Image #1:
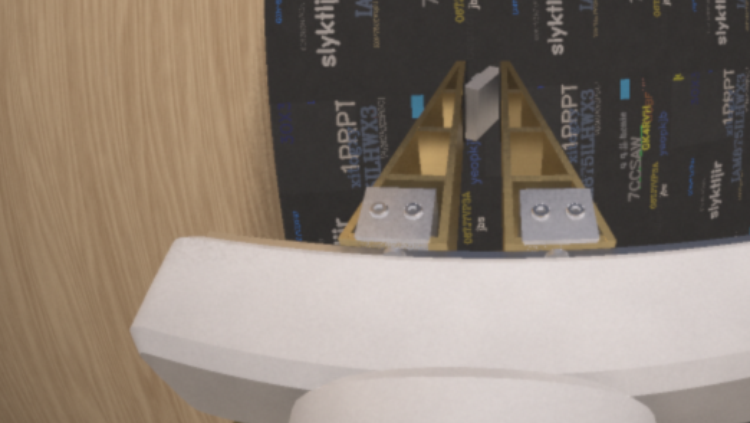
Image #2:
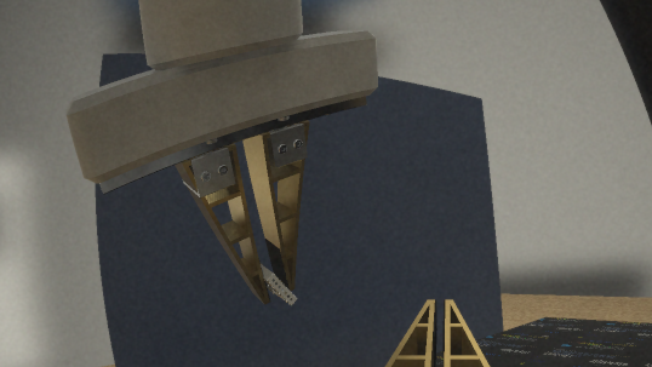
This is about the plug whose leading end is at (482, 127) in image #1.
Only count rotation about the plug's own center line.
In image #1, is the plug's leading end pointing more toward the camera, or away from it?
Away

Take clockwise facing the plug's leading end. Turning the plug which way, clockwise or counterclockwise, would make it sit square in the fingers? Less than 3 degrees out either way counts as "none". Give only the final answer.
Clockwise

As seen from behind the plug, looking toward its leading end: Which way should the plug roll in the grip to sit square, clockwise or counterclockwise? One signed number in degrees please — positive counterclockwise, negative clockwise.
23

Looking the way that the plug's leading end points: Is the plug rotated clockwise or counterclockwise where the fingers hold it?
Clockwise
